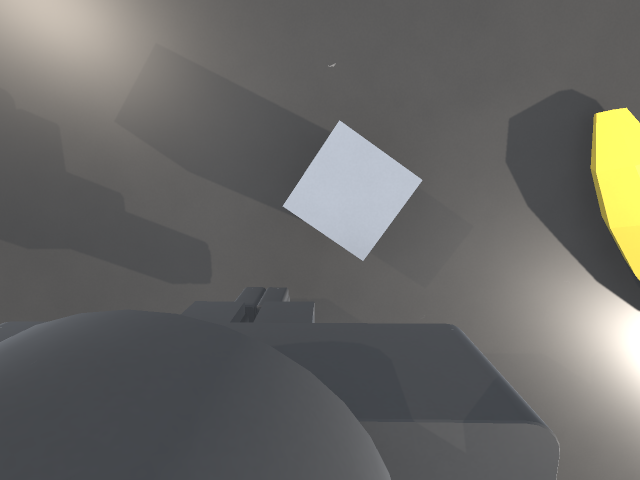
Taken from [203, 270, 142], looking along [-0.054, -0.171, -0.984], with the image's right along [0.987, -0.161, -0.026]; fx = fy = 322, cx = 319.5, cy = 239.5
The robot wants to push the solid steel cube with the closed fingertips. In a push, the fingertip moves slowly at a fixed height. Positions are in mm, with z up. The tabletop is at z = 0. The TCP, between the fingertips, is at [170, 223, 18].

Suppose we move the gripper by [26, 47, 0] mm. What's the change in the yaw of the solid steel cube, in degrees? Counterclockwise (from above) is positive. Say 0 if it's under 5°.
-20
